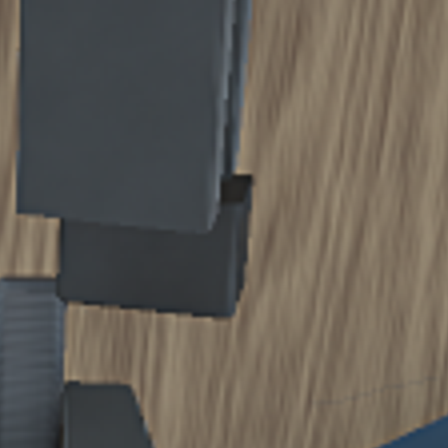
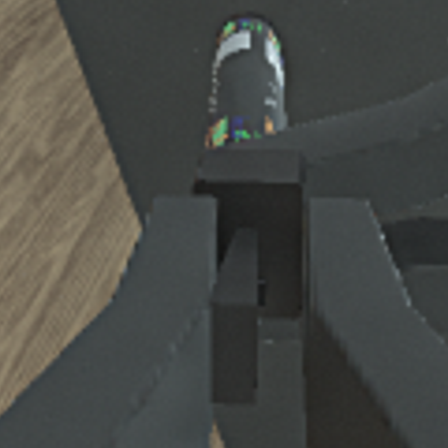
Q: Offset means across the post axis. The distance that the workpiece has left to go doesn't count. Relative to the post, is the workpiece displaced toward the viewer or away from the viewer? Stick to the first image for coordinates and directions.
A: Toward the viewer
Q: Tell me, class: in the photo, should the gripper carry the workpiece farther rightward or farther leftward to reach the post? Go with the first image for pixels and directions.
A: It should carry it farther leftward.
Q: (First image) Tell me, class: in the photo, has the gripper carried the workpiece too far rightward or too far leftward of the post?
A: It has carried it too far rightward.
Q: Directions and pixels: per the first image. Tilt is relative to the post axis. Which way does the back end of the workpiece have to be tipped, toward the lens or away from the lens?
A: Toward the lens
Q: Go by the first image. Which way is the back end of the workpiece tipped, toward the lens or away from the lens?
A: Away from the lens
